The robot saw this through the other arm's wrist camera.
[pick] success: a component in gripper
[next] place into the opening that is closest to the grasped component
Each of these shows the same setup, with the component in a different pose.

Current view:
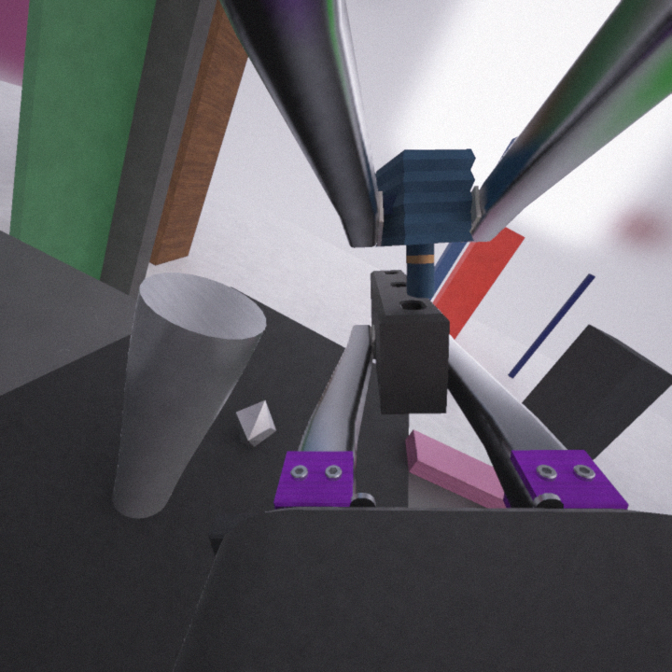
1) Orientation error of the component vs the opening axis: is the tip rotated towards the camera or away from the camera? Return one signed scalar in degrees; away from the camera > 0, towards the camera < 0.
-3.0

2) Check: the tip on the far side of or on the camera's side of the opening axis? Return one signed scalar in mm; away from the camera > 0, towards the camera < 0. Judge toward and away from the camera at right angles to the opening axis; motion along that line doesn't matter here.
0

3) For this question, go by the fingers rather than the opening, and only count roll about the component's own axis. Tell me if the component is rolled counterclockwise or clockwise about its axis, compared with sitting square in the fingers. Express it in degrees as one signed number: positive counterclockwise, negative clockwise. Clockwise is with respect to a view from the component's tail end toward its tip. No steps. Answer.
14.4

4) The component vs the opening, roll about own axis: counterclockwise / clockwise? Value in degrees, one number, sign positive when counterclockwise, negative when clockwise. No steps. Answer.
14.4
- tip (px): (420,295)

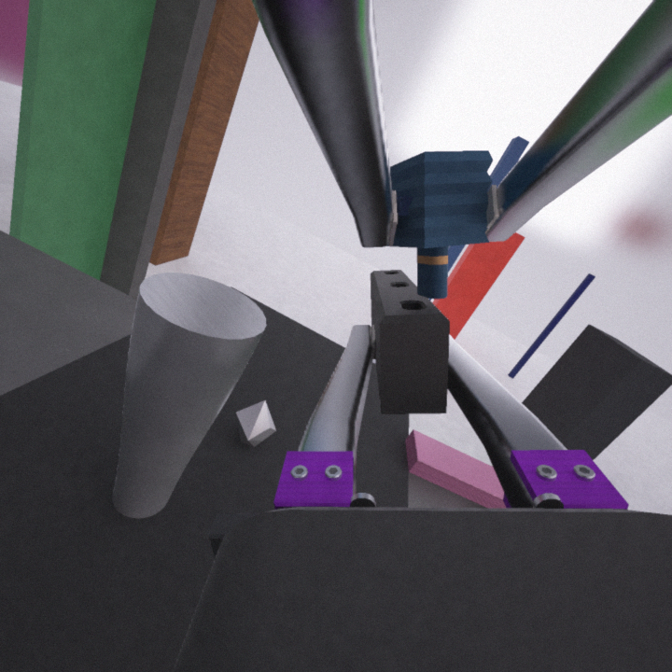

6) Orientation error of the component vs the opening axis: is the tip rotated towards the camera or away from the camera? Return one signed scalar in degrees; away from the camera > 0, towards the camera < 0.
0.0

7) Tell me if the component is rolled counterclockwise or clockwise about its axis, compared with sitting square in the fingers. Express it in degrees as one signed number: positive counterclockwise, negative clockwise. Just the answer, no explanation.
19.8

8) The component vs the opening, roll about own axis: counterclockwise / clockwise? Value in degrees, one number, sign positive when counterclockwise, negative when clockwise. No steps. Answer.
19.8
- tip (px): (431,295)

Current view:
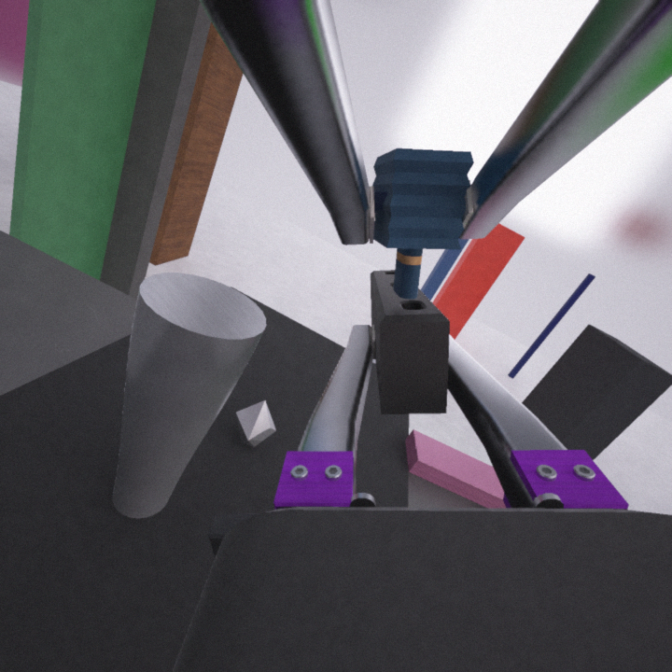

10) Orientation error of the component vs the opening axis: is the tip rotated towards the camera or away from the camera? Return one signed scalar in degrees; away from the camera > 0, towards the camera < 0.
4.0

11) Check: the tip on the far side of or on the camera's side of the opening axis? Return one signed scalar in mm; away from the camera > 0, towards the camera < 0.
-2

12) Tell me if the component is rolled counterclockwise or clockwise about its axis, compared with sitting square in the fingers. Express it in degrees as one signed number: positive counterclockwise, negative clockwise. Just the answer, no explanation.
8.6

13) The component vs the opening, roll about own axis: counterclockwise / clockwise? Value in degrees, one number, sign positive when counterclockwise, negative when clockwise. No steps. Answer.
8.8
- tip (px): (404,293)

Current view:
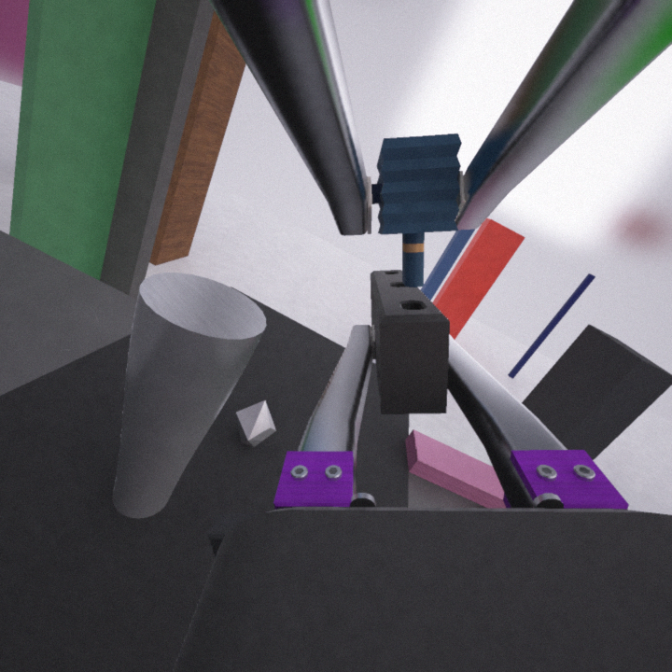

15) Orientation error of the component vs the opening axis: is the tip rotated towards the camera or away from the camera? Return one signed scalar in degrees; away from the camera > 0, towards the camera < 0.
0.0

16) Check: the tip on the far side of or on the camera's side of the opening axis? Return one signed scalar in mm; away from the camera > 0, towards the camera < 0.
0

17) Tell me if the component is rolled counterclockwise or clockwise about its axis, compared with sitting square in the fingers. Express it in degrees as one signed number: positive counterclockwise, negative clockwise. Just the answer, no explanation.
0.0

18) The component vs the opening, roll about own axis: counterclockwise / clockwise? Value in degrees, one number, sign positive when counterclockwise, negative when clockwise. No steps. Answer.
0.0
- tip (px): (412,284)

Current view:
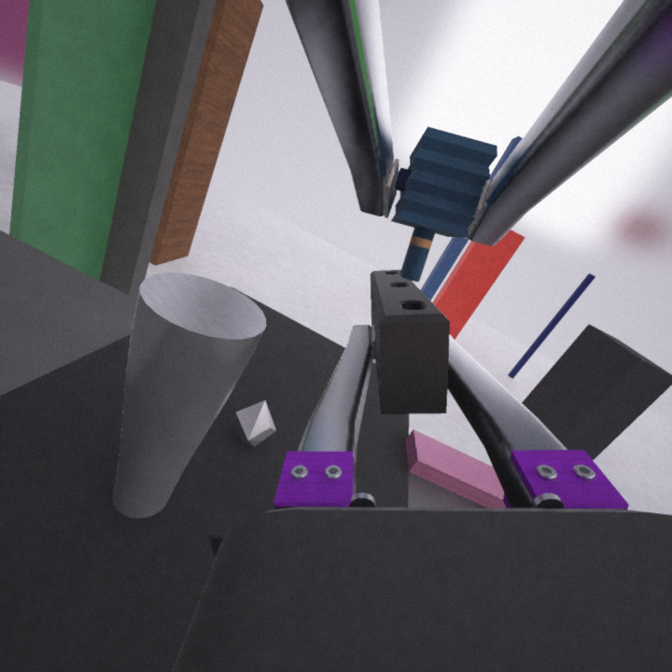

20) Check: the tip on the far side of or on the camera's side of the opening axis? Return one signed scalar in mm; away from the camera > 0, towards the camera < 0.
3

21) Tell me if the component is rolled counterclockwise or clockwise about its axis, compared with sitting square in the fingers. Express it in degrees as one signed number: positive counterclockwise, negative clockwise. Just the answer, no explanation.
10.3

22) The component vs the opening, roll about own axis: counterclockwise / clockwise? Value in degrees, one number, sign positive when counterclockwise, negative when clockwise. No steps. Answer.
-0.5
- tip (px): (409,278)

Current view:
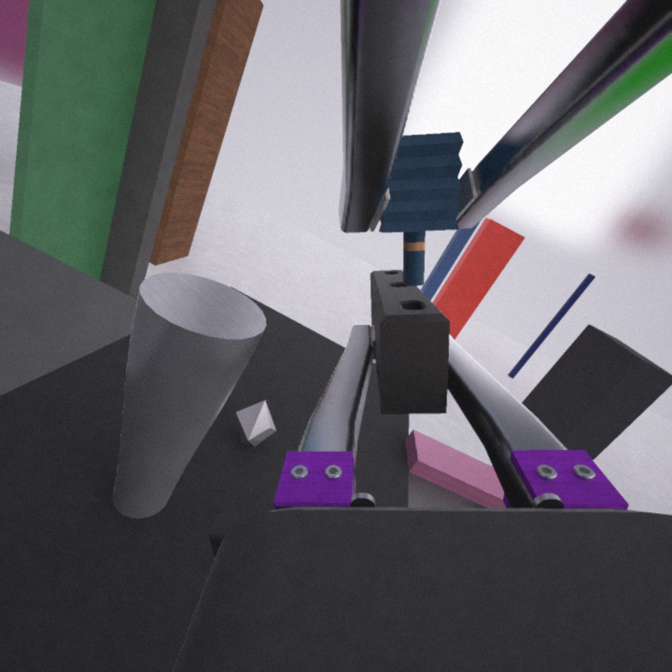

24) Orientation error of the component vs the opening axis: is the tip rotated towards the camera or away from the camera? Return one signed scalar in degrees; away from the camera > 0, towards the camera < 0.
0.1

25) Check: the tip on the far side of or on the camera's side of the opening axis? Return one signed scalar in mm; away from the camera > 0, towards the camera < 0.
0

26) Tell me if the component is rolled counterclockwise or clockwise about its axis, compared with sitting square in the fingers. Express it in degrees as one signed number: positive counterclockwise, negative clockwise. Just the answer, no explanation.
-14.5

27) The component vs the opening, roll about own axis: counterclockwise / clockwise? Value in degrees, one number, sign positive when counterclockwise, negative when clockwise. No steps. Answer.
0.0
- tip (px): (413,282)

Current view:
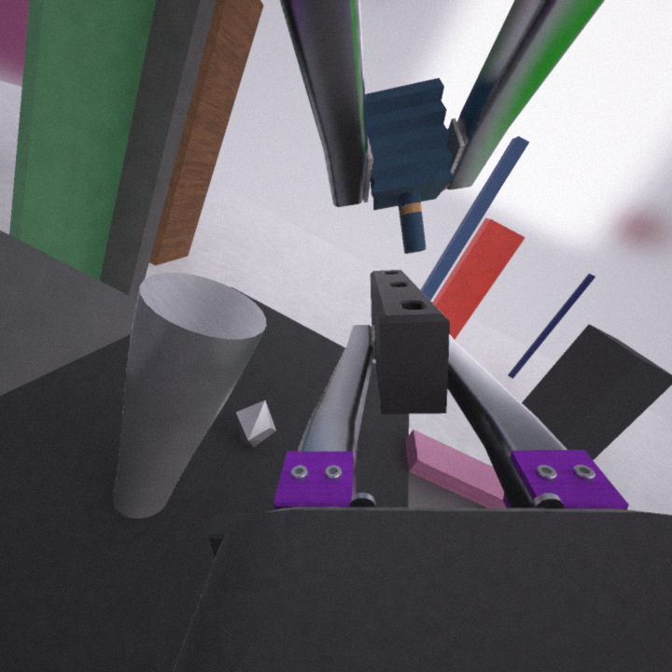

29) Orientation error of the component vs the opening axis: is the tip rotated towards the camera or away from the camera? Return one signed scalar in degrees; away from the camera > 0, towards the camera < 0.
-6.1

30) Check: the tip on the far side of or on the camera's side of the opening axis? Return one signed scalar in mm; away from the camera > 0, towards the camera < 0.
-5

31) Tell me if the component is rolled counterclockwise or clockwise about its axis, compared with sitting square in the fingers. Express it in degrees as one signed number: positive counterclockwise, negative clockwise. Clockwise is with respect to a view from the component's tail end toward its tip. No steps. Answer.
-9.5

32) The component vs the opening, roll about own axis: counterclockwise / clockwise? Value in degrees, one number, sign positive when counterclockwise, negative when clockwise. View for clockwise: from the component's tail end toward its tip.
-1.1
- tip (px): (414,251)

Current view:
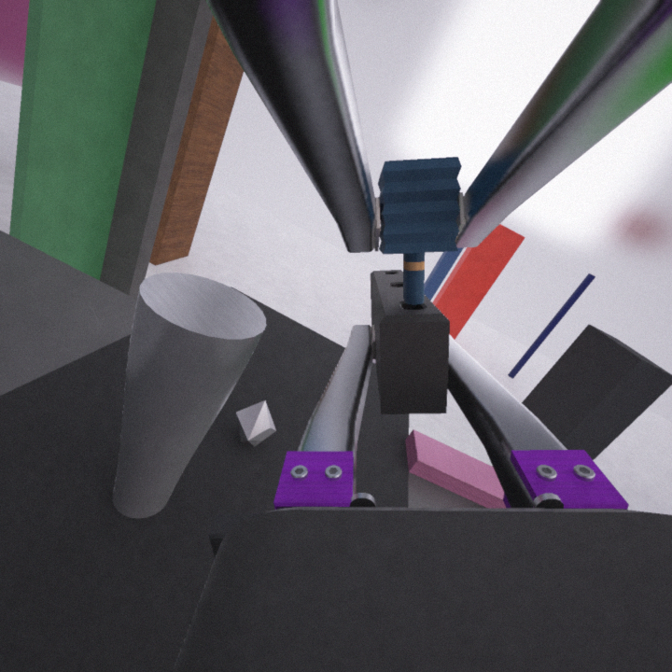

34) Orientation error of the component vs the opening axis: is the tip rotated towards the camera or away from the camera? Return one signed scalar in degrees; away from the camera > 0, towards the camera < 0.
-0.2

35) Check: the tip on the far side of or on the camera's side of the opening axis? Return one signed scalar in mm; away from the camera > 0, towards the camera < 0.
0

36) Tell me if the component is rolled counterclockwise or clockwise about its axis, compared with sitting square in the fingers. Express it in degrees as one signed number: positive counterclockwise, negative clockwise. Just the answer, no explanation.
0.0

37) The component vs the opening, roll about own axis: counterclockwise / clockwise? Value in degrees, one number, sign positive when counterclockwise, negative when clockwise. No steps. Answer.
0.0
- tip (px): (413,300)
